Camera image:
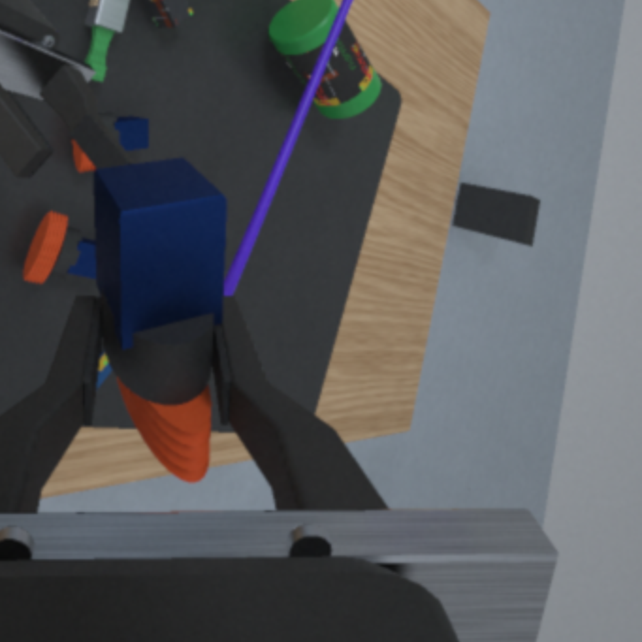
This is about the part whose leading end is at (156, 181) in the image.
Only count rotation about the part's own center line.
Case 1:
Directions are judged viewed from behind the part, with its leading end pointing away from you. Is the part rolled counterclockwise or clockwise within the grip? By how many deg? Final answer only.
clockwise, 19 deg
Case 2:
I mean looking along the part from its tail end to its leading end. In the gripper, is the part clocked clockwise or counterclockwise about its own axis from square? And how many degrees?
clockwise, 19 deg
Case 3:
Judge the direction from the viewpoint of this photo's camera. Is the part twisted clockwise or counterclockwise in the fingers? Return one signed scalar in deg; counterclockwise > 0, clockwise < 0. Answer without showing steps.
19
